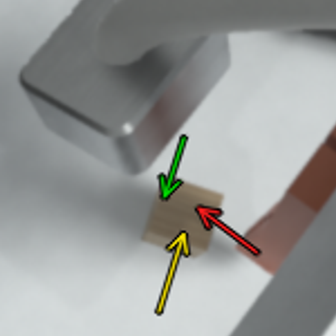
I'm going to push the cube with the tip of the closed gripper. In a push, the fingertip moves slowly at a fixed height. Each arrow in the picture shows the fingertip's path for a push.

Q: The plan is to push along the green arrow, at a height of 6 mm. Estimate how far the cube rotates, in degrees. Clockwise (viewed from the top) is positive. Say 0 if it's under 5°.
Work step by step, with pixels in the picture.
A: The push goes from [184, 137] to [164, 196].
In the picture, it goes mostly down.
The center of mass is at [181, 218].
The push's line passes left of the center of mass.
Pushing down, left of the center of mass, turns it counterclockwise.
Answer: -10
